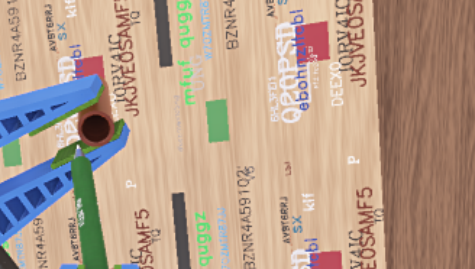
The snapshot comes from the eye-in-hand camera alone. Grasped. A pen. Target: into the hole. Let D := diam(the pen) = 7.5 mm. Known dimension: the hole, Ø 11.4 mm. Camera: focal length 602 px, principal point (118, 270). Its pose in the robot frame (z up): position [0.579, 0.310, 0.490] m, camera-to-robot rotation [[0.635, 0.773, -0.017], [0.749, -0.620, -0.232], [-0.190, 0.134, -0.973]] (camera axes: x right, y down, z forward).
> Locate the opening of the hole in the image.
(95, 129)
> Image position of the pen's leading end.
(78, 146)
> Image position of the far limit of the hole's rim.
(96, 142)
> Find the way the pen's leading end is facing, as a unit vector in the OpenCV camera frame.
[-0.13, -0.69, 0.72]
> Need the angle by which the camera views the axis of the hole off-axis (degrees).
18
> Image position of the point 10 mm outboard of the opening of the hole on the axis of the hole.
(96, 137)
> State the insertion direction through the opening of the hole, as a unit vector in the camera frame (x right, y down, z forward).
[-0.05, -0.52, 0.85]
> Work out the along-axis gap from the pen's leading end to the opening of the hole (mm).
18.2
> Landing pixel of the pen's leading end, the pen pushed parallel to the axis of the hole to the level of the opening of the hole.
(78, 131)
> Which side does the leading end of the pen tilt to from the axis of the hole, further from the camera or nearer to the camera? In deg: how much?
12 degrees nearer
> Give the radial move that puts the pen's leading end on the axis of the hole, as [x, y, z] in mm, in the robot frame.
[3.9, 5.9, -1.4]
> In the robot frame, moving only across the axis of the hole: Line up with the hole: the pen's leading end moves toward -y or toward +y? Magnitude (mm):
5.9 mm +y
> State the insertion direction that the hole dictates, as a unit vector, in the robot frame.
[-0.45, 0.09, -0.89]
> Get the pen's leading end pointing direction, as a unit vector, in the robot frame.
[-0.62, 0.16, -0.77]
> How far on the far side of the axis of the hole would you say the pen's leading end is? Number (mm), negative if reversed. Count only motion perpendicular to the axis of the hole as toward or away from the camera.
0.7
